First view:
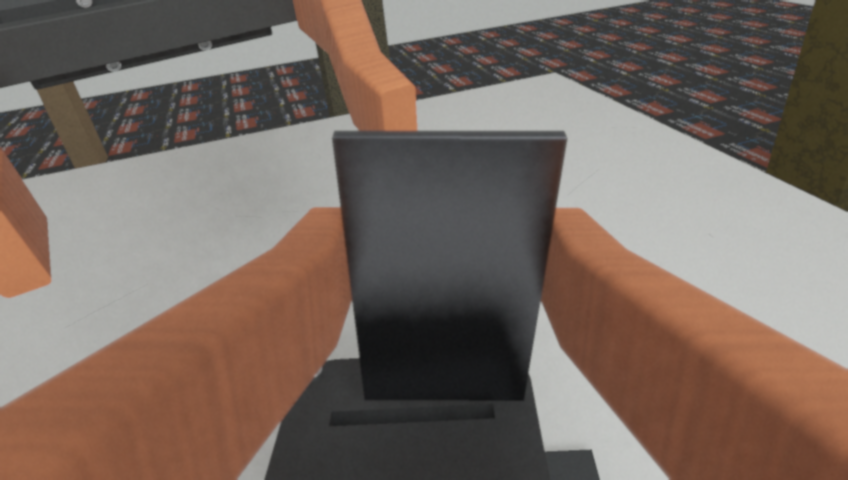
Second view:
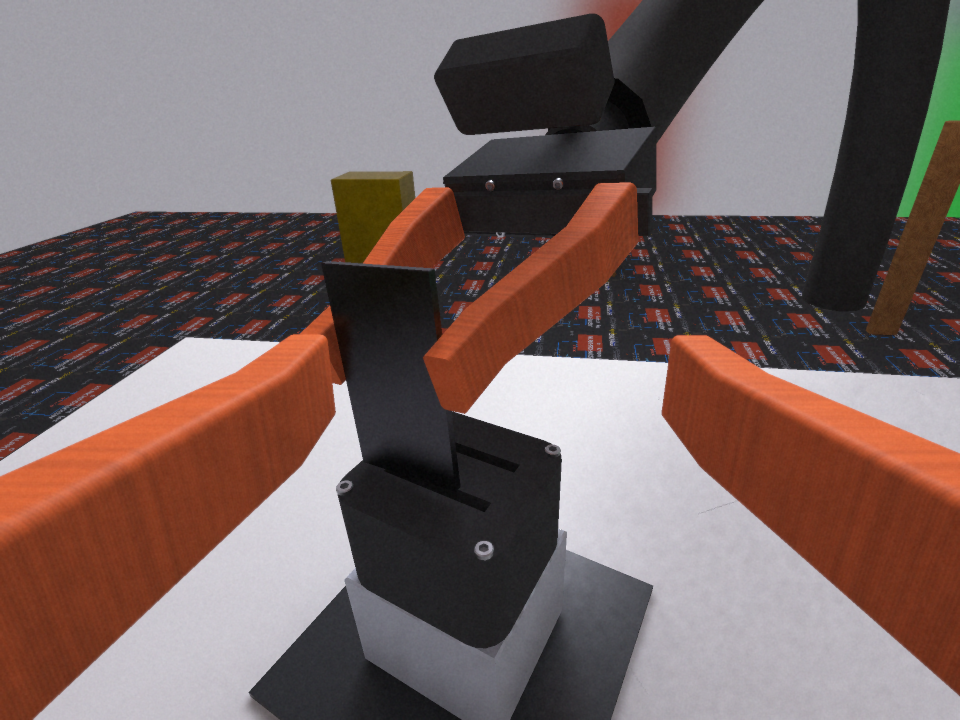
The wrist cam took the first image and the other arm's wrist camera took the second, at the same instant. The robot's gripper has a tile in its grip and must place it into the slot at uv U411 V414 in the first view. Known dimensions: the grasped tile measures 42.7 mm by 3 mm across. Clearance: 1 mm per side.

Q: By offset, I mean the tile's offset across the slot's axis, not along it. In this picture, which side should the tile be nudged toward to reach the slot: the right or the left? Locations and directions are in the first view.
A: It should be nudged toward the left.

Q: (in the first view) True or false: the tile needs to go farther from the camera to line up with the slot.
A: False

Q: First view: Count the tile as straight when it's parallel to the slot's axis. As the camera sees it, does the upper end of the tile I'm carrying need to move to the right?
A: No

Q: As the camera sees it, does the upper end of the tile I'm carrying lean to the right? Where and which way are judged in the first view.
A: Yes

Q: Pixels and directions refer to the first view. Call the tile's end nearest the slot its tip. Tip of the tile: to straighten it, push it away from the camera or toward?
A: Toward

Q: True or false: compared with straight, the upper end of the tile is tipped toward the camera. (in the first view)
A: True

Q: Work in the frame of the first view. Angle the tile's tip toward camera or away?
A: toward
